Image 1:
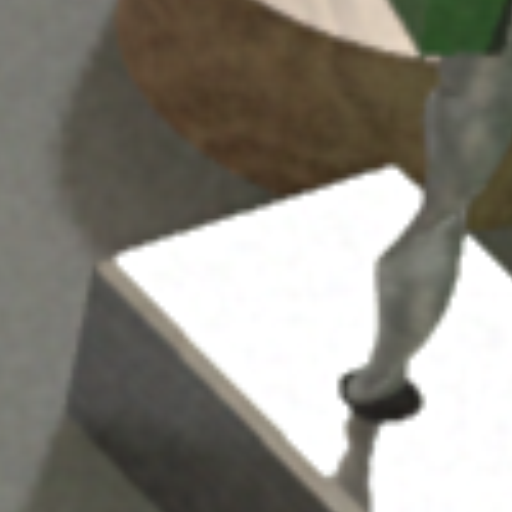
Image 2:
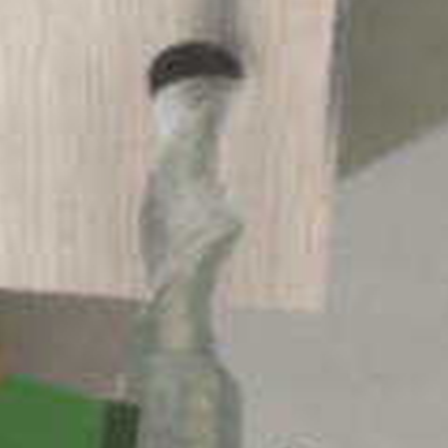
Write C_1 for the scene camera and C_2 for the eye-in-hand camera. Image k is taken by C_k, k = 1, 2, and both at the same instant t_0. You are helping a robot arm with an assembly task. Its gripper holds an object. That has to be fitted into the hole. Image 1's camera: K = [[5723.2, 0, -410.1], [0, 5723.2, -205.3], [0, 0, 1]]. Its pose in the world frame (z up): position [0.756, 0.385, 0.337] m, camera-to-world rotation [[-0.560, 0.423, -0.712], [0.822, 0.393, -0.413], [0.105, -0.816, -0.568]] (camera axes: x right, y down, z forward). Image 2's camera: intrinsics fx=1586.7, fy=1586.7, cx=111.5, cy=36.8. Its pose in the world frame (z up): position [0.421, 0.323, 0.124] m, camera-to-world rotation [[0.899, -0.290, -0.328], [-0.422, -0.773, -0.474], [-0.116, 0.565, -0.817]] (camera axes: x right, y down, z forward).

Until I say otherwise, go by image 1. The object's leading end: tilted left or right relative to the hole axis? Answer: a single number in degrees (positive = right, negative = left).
-4
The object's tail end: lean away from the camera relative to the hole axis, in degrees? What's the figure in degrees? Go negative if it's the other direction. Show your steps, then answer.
If it were straight, the object would be seen about 51° from end-on
It's seen about 45° from end-on
Its tail end leans 51 - 45 = 6° closer to the camera, so its leading end points farther from the camera
=> -6
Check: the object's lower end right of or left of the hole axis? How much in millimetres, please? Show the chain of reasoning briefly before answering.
Leading end at [378, 380], hole at [380, 394]
Gap along the axis ≈ 2.0 mm
Pushed straight in, it lands at [374, 397]
Its miss has a component of 4.7 px left
Scale that way ≈ 11.59 px/mm
Offset = 4.7 / 11.59 = 0.4 mm
=> left, 0.4 mm
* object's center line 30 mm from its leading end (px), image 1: [462, 138]
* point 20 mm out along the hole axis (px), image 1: [423, 217]
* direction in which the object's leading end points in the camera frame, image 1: [-0.14, 0.74, 0.66]
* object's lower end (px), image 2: [203, 95]
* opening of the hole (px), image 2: [195, 81]
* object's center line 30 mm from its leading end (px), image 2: [185, 325]
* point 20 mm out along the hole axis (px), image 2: [175, 244]
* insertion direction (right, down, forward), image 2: [0.12, -0.56, 0.82]
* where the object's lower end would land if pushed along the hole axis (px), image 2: [204, 80]
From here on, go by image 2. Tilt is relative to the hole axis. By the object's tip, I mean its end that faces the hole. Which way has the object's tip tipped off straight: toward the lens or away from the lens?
Away from the lens, by 7°.
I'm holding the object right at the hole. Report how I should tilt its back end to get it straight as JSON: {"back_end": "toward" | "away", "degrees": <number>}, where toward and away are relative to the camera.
{"back_end": "away", "degrees": 7}
